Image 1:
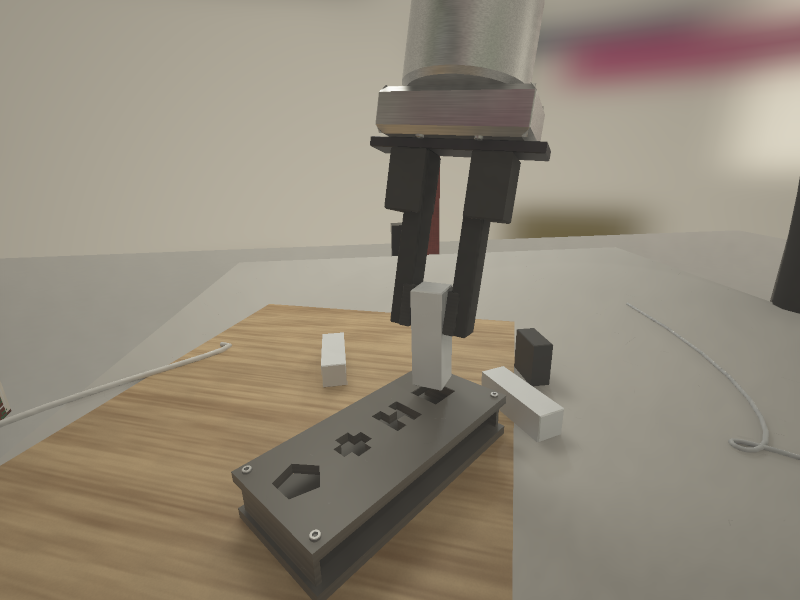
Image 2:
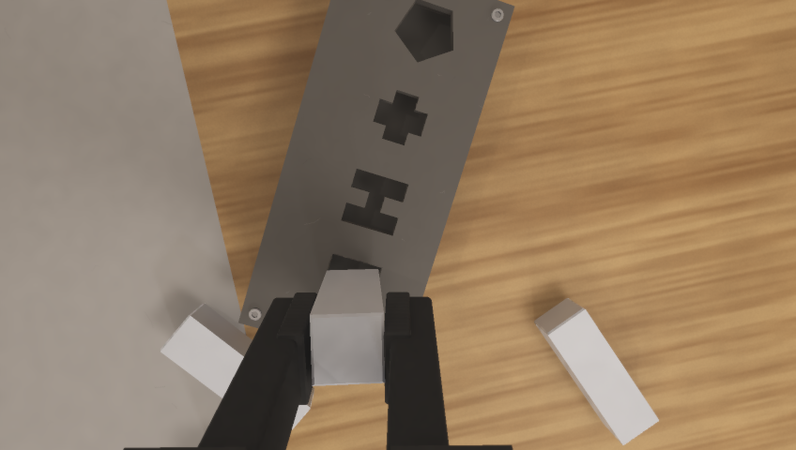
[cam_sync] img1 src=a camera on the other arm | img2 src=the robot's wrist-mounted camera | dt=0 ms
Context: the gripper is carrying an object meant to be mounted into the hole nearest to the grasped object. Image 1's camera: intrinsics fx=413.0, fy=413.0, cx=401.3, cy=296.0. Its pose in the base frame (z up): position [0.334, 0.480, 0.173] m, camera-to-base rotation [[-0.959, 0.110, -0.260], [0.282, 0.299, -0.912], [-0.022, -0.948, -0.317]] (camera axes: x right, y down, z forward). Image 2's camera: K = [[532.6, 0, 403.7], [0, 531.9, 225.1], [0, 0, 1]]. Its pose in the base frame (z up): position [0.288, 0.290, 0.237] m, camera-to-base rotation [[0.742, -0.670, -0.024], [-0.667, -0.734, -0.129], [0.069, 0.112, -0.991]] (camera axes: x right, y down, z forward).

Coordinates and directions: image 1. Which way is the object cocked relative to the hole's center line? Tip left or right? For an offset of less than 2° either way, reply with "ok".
ok

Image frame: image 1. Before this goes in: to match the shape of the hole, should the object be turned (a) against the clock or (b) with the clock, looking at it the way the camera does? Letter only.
b

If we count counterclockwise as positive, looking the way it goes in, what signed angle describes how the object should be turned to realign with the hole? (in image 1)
-18°

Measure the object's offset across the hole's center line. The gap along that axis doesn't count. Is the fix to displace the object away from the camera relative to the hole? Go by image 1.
No

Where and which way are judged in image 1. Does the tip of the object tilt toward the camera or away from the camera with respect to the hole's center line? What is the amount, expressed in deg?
0°
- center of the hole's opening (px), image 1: (433, 391)
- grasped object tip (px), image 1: (432, 380)
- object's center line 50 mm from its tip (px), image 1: (431, 308)
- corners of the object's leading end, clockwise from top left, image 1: (424, 371), (450, 376), (440, 390), (413, 384)
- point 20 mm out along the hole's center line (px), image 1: (433, 364)
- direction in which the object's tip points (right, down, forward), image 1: [0.03, 0.95, 0.32]
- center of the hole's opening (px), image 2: (349, 284)
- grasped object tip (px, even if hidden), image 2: (353, 294)
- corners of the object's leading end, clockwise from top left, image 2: (328, 271), (376, 270), (377, 316), (330, 318)
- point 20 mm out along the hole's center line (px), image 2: (348, 297)
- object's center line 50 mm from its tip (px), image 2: (349, 334)
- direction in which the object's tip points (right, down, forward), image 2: [-0.07, -0.10, 0.99]
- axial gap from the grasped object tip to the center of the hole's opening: 6.5 mm
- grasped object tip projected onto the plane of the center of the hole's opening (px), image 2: (353, 290)
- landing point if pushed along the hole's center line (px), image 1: (432, 389)

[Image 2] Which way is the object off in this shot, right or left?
It's off to the right.

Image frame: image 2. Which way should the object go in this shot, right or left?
It should go left.
